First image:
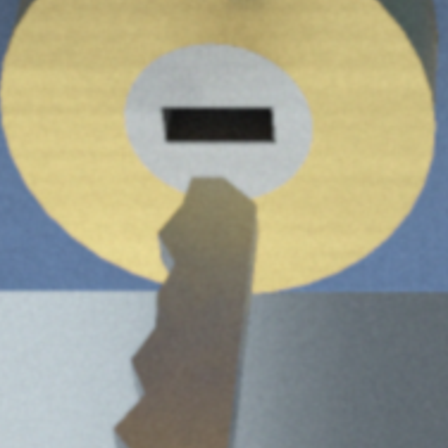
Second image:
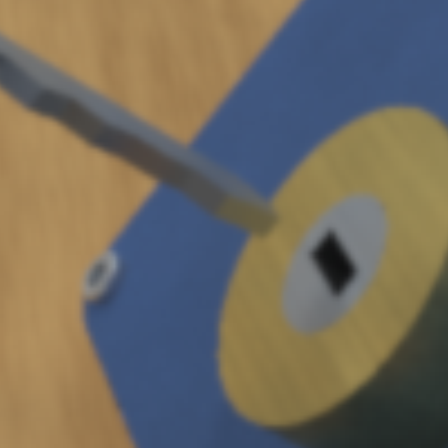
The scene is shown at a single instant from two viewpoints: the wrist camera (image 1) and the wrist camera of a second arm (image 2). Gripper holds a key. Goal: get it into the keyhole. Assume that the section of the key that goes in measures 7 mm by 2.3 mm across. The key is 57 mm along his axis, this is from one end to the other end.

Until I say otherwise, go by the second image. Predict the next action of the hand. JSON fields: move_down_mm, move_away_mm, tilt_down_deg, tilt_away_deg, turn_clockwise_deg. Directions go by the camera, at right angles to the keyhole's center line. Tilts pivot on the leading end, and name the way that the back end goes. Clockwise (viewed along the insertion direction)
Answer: {"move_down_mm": 0.1, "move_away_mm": 0.1, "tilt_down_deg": 0, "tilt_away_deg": 0, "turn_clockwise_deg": 0}
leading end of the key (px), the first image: (208, 190)
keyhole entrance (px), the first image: (218, 124)
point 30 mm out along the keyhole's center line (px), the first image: (178, 411)
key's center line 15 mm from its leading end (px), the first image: (188, 333)
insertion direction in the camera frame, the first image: [0.00, -0.74, 0.68]
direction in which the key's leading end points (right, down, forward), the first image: [0.00, -0.74, 0.68]
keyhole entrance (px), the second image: (334, 263)
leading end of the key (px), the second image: (268, 223)
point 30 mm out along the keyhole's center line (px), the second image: (53, 96)
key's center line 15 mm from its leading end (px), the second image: (128, 140)
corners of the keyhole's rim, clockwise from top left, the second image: (331, 228), (358, 272), (336, 299), (310, 254)
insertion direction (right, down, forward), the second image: [0.75, 0.45, 0.48]
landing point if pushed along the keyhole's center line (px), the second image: (335, 263)
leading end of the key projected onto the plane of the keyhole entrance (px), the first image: (217, 125)
